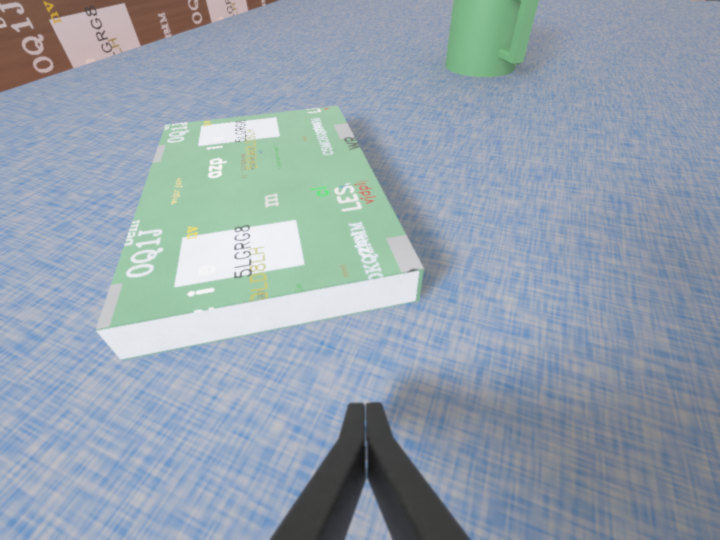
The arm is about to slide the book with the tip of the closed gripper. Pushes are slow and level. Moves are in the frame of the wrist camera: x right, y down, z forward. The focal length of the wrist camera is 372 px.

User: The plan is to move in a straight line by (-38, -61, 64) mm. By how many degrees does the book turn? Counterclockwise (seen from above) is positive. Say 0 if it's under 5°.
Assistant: 0

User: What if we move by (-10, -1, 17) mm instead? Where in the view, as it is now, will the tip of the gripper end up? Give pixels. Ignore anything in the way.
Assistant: (336, 401)

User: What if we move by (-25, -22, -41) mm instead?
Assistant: (250, 398)
